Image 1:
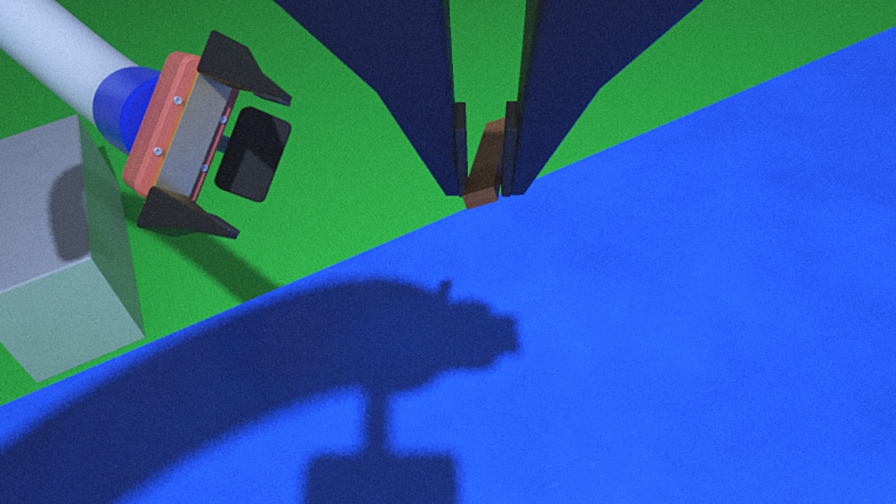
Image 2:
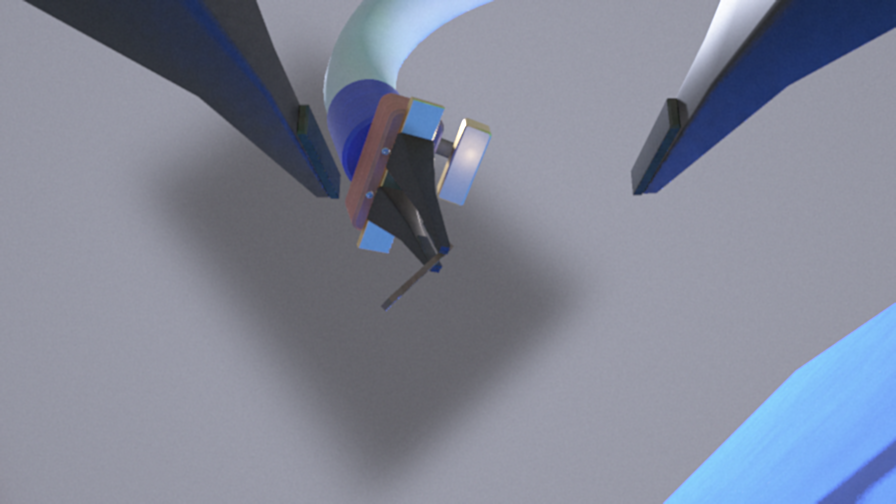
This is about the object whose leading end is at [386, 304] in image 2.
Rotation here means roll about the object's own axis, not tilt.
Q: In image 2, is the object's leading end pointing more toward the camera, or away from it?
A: toward

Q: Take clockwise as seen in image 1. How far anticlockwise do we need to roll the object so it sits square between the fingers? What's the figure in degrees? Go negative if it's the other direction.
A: -17.8

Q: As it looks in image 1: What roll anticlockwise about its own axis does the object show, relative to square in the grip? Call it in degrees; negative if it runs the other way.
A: 17.8
